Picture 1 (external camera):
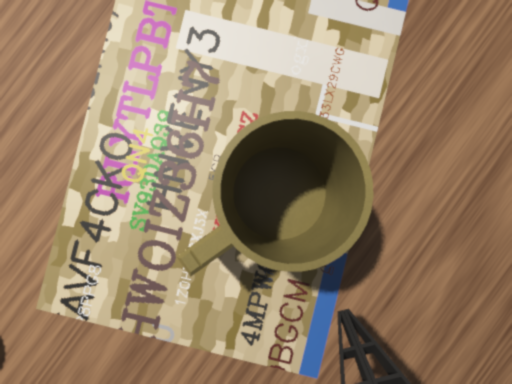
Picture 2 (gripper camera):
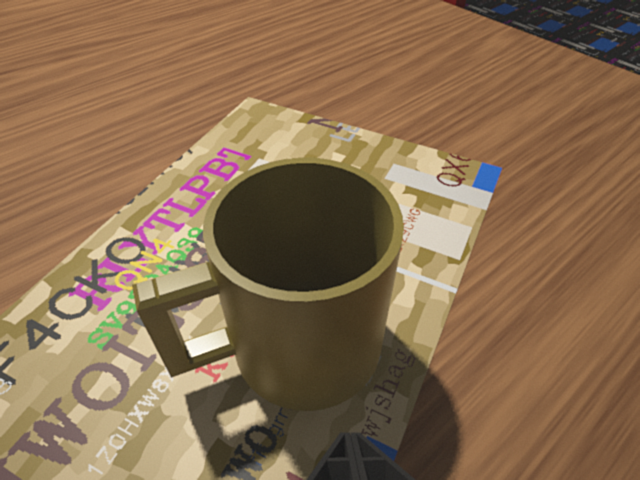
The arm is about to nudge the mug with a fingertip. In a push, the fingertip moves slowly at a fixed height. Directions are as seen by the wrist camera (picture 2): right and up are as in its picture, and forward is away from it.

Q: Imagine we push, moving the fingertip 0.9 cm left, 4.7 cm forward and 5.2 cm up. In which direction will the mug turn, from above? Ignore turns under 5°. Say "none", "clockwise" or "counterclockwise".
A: counterclockwise

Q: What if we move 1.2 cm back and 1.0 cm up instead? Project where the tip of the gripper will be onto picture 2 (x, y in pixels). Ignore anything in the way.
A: (353, 427)

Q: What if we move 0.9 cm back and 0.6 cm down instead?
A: (352, 479)

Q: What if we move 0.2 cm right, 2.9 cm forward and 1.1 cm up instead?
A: (350, 379)

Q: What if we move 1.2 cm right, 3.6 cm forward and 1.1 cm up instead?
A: (376, 373)
